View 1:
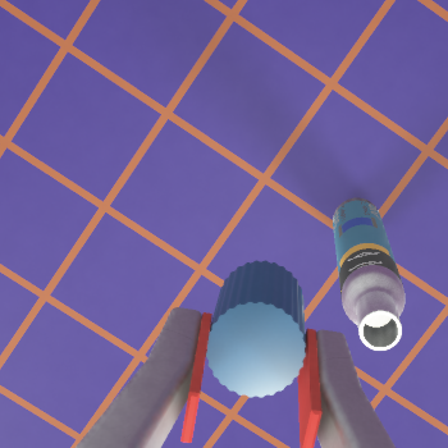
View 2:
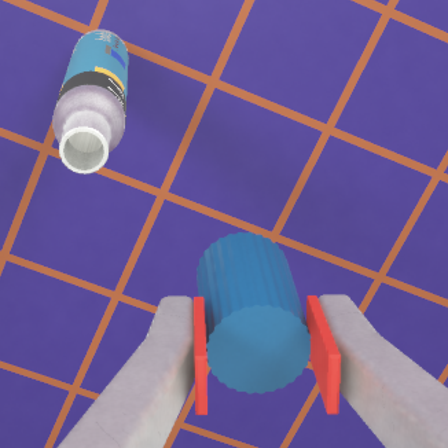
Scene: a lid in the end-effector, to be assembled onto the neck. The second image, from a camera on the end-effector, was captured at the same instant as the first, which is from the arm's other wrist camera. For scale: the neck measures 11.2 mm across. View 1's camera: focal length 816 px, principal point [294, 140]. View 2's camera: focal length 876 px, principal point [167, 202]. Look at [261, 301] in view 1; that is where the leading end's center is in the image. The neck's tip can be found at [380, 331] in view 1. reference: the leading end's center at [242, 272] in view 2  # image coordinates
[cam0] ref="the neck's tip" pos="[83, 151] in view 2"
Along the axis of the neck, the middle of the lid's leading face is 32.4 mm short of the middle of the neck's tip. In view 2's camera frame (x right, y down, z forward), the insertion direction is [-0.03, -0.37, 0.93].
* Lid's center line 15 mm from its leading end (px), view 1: [258, 327]
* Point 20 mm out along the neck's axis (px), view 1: [388, 367]
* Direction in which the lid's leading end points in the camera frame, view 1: [0.00, -0.14, 0.99]
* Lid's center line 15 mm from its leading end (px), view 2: [251, 313]
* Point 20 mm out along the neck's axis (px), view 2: [78, 182]
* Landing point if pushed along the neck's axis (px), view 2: [227, 210]
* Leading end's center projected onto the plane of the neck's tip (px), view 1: [267, 252]
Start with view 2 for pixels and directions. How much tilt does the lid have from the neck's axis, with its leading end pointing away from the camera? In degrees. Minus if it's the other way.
-3
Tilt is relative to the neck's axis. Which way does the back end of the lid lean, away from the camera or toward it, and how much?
Away from the camera, 3 degrees.
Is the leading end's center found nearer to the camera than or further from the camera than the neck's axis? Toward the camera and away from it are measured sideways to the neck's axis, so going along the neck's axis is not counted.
Further
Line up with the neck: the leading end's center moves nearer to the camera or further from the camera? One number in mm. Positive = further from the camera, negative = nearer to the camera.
-16.5
